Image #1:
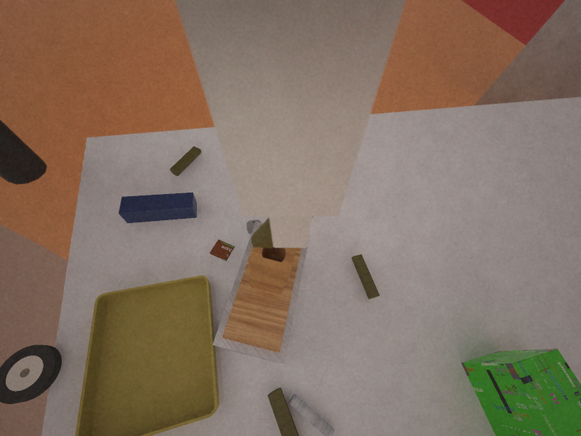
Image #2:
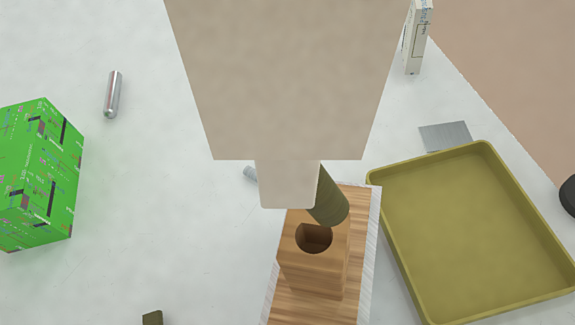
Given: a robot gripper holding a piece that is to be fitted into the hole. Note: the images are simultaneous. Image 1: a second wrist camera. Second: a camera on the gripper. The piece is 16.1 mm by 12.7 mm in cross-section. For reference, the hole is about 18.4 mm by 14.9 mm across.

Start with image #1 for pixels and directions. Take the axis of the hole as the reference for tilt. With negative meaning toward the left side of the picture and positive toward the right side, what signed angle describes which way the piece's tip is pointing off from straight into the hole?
-20°
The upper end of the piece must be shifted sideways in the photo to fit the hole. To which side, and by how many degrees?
Left, 20°
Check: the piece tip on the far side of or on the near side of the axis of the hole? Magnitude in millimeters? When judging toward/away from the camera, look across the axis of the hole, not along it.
near side, 2.3 mm
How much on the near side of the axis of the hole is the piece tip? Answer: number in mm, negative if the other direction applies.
+2.3
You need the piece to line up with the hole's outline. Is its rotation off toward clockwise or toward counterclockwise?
It's off toward counterclockwise.
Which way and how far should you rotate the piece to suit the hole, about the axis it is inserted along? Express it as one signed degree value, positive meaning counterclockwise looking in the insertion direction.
-20°
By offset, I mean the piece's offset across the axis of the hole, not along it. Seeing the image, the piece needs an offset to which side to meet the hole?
The right
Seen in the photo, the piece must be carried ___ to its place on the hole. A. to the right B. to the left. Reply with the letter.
A
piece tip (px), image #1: (262,241)
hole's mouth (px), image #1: (274,253)
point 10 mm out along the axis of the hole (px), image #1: (275,247)
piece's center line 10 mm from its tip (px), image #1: (268,236)
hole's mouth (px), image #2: (313,235)
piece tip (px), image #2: (331,209)
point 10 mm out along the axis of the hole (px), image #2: (312,227)
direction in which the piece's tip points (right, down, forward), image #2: [0.46, 0.54, 0.71]
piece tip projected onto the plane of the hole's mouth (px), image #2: (333,231)
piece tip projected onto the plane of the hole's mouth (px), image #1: (261,254)
